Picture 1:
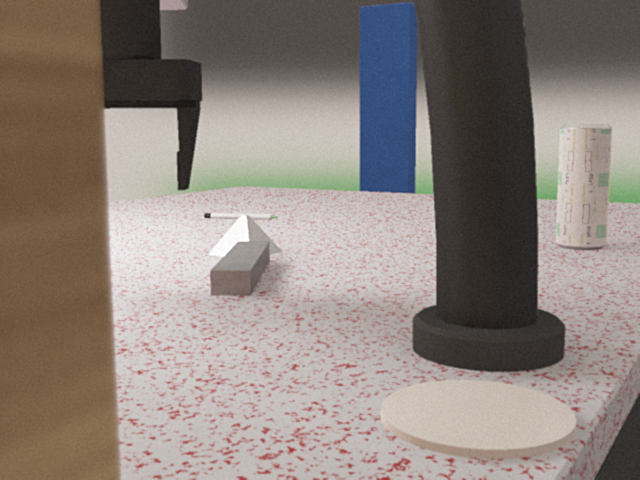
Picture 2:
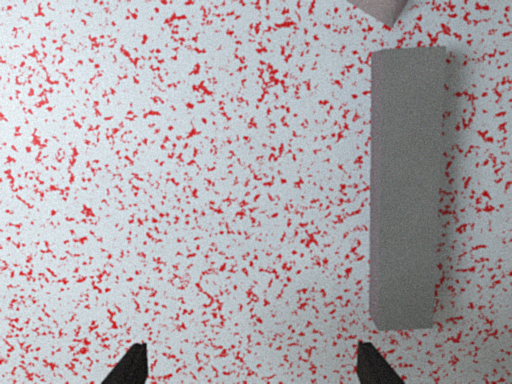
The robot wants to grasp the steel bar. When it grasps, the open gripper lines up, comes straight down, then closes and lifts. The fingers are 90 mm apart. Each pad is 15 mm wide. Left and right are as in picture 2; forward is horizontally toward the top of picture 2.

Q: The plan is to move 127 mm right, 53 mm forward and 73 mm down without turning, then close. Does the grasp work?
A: No.

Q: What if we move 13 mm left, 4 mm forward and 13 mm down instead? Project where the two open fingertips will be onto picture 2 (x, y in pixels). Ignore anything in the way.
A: [126, 332] and [322, 331]
